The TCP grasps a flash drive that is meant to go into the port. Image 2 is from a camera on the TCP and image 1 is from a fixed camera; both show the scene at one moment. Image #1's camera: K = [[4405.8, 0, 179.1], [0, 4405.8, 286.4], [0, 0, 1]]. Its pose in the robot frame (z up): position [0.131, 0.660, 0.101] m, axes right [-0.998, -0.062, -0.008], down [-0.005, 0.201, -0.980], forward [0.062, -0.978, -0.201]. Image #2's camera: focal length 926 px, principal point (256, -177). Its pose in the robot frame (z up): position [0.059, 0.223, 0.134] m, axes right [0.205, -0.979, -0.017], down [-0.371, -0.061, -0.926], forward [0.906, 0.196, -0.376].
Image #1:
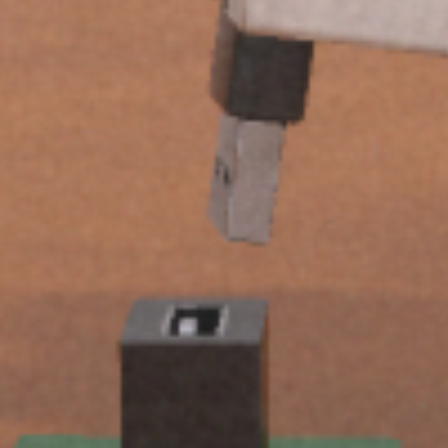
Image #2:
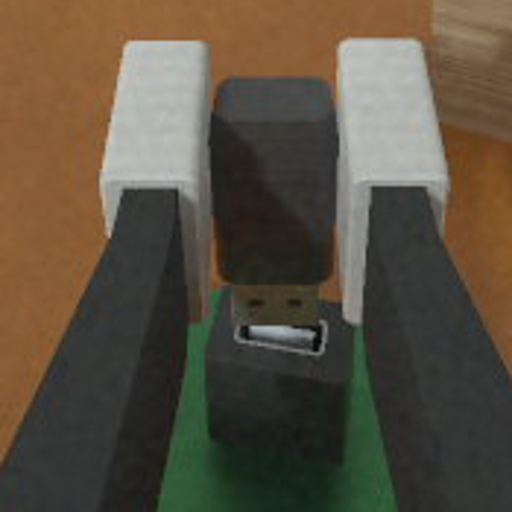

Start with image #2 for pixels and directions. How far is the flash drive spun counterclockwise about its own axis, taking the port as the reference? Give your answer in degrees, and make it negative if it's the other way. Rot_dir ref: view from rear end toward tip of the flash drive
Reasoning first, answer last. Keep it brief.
Across its tip, its midline runs from (232, 312) to (317, 311)
Matched to the port, that would run from (233, 304) to (317, 319)
So it's rolled about 11° counterclockwise
So: +11

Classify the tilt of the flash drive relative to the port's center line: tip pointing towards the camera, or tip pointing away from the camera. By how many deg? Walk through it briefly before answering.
Tip at (275, 312)
30 mm back along its center line: (273, 170)
If it were straight, that would be at (272, 143)
The difference has a component of 24.7 px towards the camera
At about 5.58 px/mm, that's 24.7 / 5.58 = 4.4 mm
Its rear end leans asin(4.4 / 30) = 8° that way, so its tip points away from the camera
So: away, 8°

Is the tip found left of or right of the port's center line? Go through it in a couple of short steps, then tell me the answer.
Tip at (275, 312), port at (281, 331)
Gap along the axis ≈ 8.8 mm
Pushed straight in, it lands at (275, 355)
Its miss has a component of 5.6 px left
Scale that way ≈ 6.82 px/mm
Offset = 5.6 / 6.82 = 0.8 mm
So: left

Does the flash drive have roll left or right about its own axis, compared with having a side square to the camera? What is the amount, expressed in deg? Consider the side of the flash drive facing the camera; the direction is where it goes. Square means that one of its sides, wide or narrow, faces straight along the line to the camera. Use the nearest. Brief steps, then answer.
Across its tip, its midline runs from (232, 312) to (317, 311)
Square to the camera, that would run from (232, 312) to (317, 311)
So it's rolled about 0°
So: 0°

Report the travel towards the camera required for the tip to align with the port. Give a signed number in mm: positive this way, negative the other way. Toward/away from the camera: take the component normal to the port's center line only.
-4.0

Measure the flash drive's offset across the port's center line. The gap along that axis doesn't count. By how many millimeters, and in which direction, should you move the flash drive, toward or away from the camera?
4.0 mm away from the camera

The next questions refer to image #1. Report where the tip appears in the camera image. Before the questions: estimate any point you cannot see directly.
(237, 231)

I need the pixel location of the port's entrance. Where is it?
(195, 320)

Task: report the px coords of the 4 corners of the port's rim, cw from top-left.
(174, 307), (223, 307), (216, 334), (166, 333)

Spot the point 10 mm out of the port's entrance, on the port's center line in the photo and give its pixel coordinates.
(194, 219)

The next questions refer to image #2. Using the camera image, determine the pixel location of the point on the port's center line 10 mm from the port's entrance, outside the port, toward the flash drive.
(280, 282)

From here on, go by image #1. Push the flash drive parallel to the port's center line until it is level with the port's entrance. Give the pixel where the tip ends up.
(237, 320)

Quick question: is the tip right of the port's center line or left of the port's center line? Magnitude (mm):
right, 4.1 mm

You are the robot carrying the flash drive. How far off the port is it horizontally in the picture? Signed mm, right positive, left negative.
+4.1 mm
